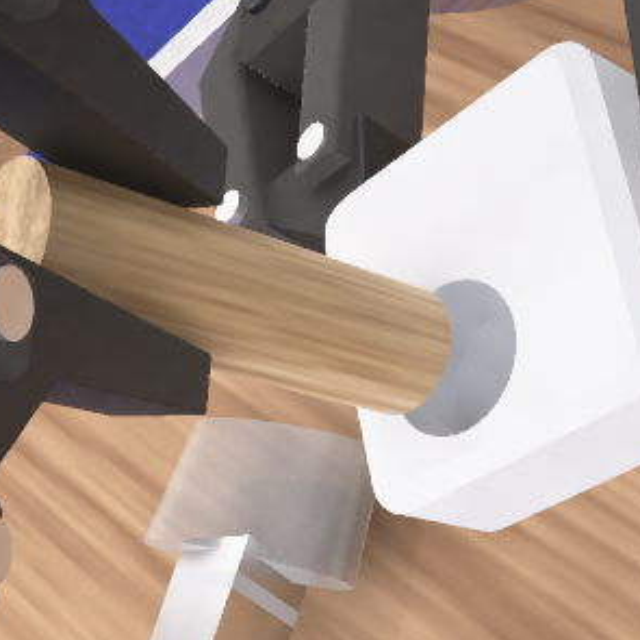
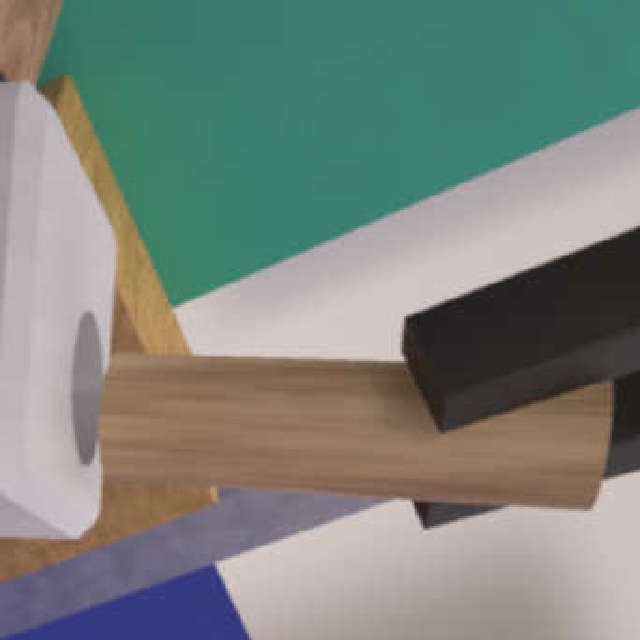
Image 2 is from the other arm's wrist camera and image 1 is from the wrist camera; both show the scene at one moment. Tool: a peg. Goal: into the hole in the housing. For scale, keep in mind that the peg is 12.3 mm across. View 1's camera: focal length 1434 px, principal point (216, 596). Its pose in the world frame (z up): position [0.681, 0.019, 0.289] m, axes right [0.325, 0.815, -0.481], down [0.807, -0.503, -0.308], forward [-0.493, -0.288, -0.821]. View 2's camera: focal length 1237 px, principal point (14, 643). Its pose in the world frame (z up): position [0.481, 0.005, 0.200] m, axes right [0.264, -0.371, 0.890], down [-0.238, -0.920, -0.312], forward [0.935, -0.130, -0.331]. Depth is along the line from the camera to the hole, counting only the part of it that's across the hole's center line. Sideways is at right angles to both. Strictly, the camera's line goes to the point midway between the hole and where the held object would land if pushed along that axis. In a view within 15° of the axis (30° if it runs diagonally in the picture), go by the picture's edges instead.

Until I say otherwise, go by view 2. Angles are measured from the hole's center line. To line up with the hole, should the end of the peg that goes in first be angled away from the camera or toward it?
toward
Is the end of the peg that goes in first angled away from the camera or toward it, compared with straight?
away
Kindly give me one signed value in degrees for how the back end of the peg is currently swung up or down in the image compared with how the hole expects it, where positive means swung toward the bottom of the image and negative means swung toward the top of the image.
+2°
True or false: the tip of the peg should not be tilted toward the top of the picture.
True
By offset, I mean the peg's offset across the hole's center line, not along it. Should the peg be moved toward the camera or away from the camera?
away from the camera
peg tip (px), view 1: (402, 351)
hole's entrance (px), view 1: (451, 358)
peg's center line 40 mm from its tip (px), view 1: (42, 245)
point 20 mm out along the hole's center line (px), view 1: (301, 310)
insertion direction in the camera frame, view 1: [0.75, 0.10, 0.65]
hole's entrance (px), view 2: (88, 389)
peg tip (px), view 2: (113, 417)
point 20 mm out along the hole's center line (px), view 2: (295, 389)
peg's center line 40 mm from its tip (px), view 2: (559, 438)
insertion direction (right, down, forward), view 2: [-0.96, -0.06, 0.26]
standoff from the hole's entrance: 3 mm
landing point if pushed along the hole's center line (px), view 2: (83, 417)
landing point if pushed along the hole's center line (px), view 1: (423, 357)
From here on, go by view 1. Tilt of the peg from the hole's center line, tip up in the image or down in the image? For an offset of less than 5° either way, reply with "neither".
neither
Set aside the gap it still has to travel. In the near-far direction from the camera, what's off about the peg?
It's too far from the camera.
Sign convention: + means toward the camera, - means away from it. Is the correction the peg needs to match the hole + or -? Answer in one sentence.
The correction is +.
